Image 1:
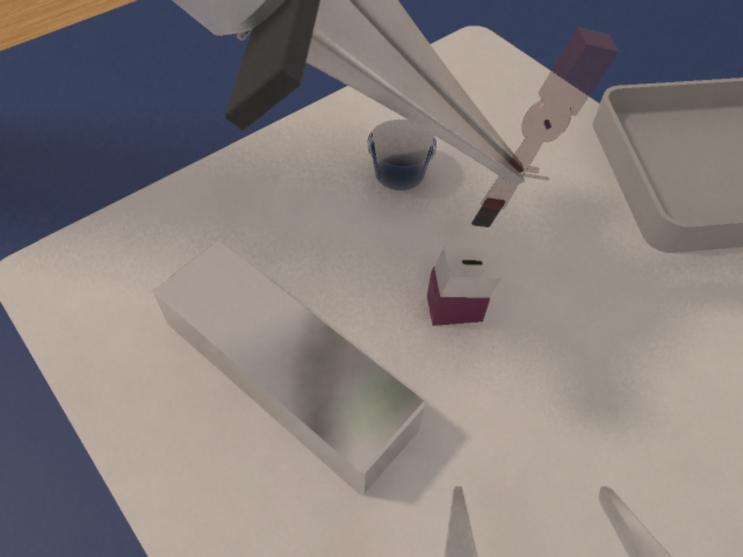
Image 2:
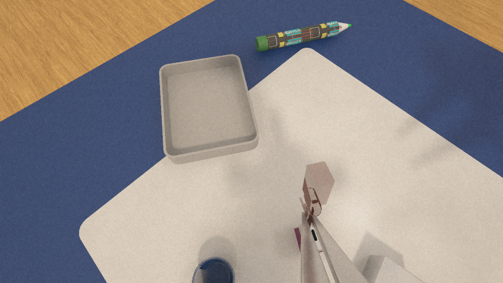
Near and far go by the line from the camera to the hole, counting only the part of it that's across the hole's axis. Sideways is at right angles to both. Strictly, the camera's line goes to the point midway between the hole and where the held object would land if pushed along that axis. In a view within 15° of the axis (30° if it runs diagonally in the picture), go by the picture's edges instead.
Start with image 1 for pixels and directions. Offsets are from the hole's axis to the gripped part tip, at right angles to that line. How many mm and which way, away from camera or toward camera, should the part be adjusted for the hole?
9.2 mm toward the camera.

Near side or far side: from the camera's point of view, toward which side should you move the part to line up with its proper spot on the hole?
Near side

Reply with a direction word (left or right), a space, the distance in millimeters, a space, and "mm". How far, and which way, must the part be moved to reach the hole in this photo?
right 4.0 mm

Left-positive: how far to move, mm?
-4.0 mm

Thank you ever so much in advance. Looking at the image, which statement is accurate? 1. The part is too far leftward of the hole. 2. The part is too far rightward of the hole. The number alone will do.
1

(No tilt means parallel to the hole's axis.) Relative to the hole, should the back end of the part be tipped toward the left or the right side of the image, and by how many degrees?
Toward the left side, 4 degrees

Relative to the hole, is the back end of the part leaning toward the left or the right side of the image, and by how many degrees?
Toward the right side, 4 degrees

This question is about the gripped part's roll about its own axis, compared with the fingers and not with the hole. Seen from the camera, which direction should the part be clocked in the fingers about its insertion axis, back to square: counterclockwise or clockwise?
clockwise

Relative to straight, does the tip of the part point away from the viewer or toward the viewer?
toward

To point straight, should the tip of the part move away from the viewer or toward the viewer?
away

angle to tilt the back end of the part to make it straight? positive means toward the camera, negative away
+5°
